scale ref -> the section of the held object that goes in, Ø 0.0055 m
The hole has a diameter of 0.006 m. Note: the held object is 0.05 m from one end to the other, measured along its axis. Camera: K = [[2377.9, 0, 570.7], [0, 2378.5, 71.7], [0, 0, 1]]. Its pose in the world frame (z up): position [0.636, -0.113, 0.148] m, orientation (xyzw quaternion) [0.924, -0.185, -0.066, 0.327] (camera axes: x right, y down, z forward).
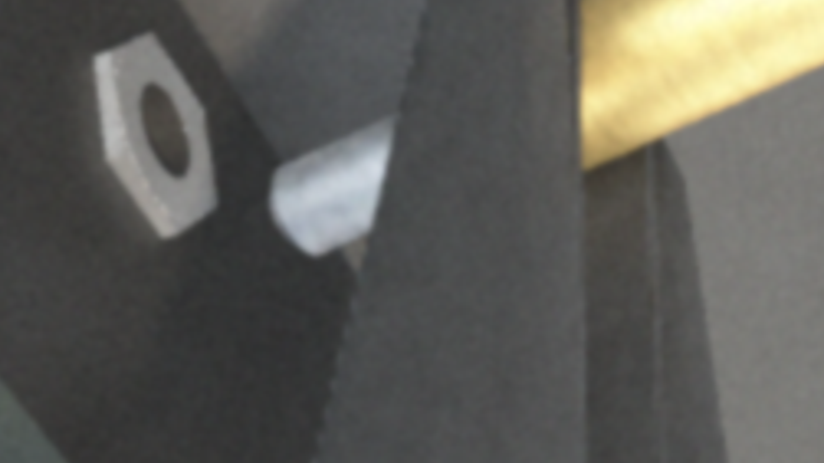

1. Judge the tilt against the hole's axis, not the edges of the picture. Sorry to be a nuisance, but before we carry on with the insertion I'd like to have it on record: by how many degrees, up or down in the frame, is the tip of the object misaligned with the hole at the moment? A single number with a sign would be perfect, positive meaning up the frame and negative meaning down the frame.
-6°
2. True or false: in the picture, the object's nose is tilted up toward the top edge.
False
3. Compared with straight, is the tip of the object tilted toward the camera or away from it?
The tip is tilted 4° away from the camera.
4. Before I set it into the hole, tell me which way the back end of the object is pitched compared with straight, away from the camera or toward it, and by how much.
Toward the camera by 4°
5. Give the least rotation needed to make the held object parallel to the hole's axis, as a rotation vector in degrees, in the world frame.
[0, -1, -8]
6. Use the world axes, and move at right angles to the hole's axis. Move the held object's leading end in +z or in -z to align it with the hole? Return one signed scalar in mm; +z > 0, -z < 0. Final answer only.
-5
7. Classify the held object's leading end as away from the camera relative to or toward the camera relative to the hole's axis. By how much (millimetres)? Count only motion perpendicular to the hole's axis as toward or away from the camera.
1 mm toward
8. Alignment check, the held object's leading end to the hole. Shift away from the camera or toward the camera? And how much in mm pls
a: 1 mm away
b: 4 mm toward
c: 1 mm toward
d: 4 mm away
a
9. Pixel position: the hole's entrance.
[165, 130]
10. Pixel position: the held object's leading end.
[289, 215]
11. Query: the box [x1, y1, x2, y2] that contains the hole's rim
[139, 82, 189, 178]
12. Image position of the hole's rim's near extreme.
[144, 136]
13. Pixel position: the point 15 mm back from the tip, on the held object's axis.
[510, 114]
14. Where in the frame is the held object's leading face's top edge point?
[275, 185]
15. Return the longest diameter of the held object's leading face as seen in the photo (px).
66
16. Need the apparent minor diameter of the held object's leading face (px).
29
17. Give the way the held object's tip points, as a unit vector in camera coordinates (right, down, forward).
[-0.86, 0.40, 0.31]
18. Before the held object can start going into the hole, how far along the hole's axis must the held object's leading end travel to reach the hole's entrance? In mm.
6 mm
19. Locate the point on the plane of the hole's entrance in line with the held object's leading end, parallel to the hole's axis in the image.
[192, 246]
